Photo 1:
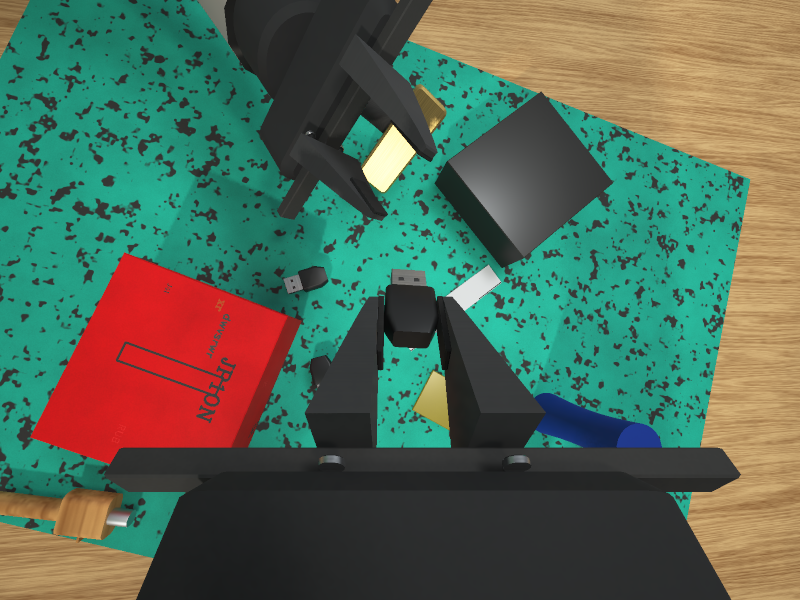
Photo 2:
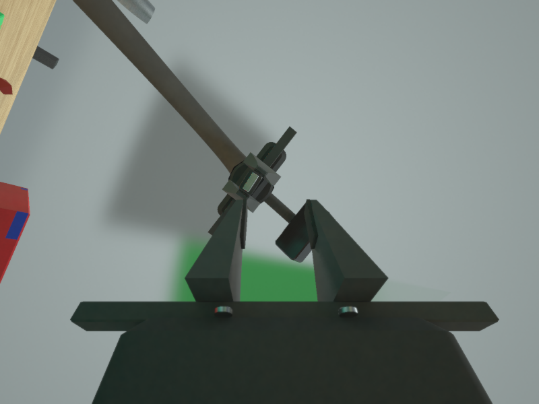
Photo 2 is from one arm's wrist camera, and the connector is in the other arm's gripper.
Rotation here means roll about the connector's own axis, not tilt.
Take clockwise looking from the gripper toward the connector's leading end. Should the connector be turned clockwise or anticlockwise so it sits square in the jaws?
anticlockwise
